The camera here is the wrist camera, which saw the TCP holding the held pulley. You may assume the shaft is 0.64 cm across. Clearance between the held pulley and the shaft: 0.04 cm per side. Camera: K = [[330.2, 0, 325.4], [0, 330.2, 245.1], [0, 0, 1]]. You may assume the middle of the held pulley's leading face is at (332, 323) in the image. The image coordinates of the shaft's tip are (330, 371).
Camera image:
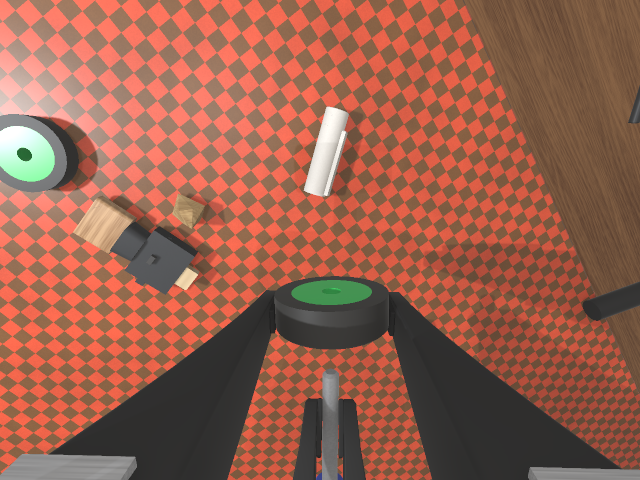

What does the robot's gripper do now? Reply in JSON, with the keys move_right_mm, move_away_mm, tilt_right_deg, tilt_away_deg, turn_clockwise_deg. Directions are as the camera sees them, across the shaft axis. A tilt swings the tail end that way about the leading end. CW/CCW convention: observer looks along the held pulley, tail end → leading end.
{"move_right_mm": -0.3, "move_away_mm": 1.2, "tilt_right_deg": 2, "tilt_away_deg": -1, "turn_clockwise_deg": 0}
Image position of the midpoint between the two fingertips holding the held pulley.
(332, 300)
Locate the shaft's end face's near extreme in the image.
(330, 374)
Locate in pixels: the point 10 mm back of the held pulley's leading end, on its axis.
(331, 298)
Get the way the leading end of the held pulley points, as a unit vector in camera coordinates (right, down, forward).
[0.02, 0.99, 0.17]
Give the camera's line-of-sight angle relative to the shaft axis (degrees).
58°
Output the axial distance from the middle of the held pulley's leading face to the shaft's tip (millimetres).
20.1 mm
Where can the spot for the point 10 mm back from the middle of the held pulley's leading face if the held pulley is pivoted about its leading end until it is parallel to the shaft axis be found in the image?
(332, 298)
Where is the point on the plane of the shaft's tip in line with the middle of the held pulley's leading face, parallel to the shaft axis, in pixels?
(331, 373)
